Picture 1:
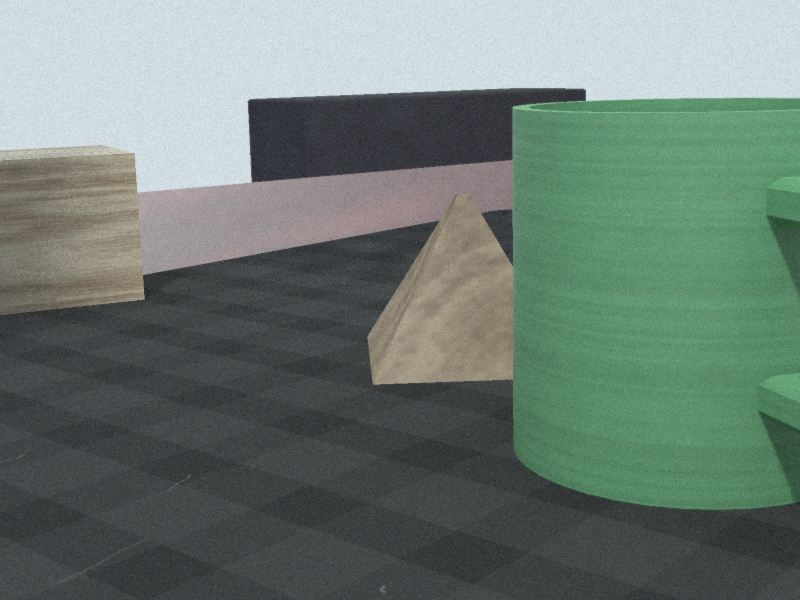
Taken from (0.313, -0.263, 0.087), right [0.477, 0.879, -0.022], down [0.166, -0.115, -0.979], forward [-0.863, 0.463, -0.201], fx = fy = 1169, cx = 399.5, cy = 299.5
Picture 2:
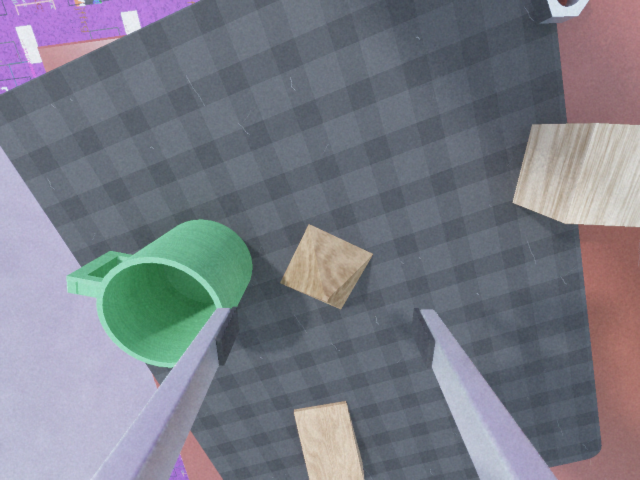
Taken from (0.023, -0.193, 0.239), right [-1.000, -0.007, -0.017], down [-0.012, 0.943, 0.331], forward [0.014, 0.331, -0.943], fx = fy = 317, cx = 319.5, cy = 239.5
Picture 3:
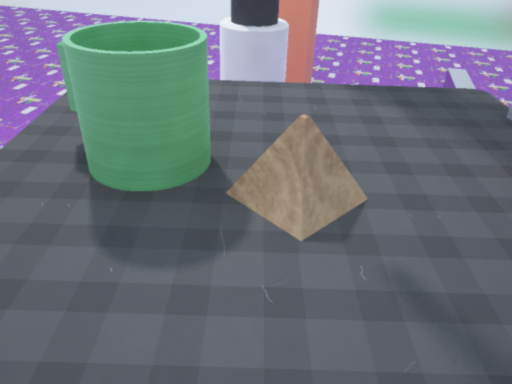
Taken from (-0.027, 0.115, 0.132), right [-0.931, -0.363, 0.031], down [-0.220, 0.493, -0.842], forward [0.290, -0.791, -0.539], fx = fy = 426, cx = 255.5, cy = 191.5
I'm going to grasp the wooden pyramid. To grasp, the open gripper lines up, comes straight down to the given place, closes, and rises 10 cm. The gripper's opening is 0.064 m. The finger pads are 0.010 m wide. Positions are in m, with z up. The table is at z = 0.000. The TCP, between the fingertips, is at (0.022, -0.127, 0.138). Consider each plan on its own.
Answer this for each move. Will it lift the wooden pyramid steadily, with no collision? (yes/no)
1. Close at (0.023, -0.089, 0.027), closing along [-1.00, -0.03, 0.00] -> no
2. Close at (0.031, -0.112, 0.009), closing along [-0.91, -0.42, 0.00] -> no
